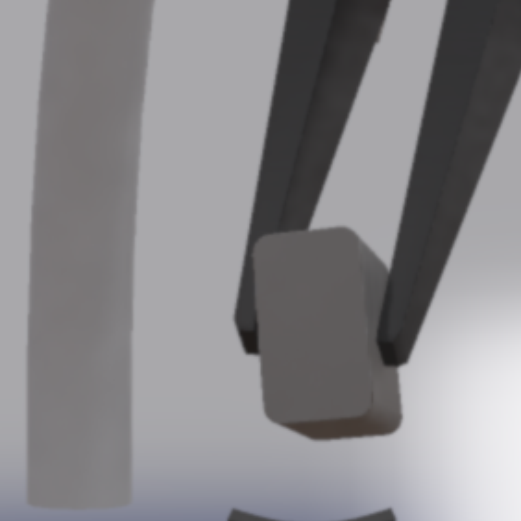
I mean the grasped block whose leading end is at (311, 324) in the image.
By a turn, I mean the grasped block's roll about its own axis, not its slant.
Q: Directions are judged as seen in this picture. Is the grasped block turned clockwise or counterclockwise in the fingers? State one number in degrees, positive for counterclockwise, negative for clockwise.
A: 11
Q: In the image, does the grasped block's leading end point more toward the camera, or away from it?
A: Toward
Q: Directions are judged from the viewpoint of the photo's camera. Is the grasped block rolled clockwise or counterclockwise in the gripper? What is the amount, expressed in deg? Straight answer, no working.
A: Counterclockwise, 11 degrees
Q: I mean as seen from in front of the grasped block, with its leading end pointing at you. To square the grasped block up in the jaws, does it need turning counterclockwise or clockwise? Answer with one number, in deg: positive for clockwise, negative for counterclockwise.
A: 11
